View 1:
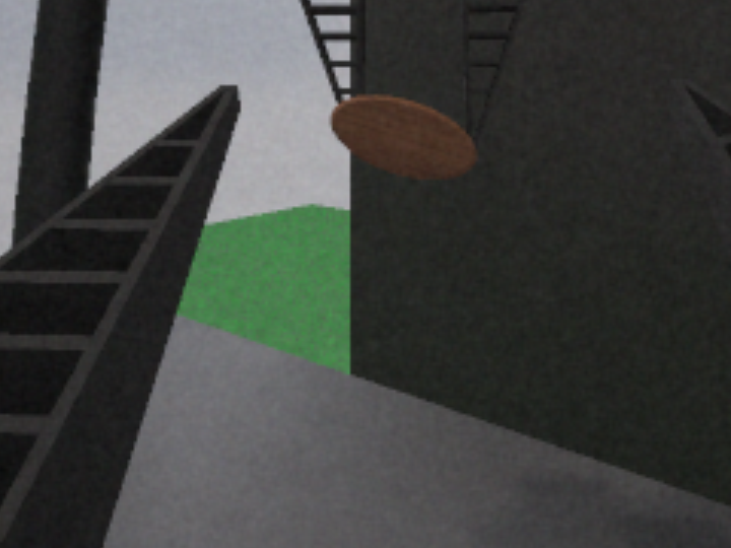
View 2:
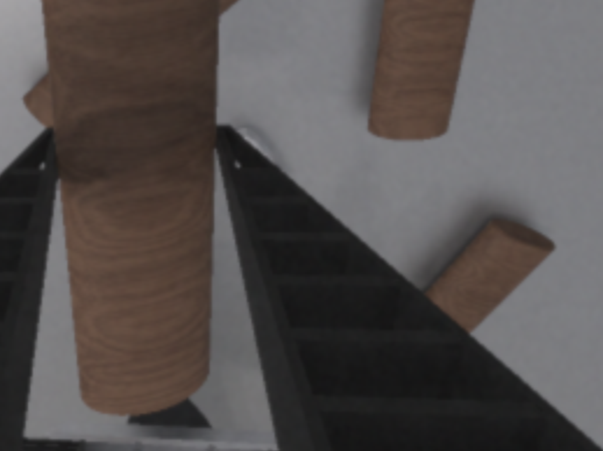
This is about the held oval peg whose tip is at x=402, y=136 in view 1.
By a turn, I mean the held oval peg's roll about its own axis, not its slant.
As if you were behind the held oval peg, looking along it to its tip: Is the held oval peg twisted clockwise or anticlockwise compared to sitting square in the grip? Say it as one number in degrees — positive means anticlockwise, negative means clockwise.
+17
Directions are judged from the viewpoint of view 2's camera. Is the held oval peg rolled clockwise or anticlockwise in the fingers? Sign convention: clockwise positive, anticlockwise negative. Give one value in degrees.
-17
